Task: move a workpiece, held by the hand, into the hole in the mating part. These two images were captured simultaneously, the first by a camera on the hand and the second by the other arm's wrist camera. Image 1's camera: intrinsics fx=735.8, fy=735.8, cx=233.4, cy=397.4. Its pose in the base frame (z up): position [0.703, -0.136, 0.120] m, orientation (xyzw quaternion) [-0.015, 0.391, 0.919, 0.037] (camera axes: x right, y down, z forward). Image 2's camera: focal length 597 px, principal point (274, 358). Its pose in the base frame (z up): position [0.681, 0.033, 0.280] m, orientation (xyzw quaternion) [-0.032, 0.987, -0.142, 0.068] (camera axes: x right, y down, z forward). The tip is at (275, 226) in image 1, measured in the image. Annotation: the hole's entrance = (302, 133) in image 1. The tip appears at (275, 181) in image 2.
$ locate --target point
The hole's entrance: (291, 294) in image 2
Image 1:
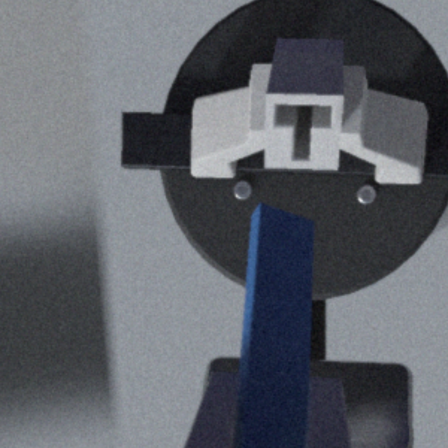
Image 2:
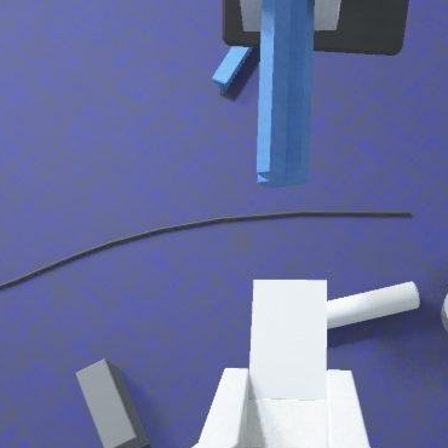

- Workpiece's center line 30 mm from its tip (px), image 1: (264, 388)
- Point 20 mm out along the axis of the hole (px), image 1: (297, 185)
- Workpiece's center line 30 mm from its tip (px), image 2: (280, 19)
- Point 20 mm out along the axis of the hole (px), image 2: (293, 202)
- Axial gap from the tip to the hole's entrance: 0.0200 m
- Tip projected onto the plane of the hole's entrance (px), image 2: (271, 278)
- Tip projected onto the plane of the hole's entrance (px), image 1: (282, 171)

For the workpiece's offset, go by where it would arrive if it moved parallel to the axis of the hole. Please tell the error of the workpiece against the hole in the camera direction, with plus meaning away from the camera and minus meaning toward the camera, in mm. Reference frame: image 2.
-7.1 mm

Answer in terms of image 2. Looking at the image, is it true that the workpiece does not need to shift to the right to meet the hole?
No

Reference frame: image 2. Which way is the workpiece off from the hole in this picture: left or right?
left

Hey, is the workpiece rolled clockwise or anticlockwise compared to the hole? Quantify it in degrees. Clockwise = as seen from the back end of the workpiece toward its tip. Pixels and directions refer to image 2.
Clockwise, 25°

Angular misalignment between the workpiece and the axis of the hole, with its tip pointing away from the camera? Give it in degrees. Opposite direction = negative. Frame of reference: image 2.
20

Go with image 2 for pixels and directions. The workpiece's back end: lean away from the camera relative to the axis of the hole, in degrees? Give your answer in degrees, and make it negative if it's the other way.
-20

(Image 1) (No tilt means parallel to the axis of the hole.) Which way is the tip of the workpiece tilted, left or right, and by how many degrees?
Left, 3 degrees

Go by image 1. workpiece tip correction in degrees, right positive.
3
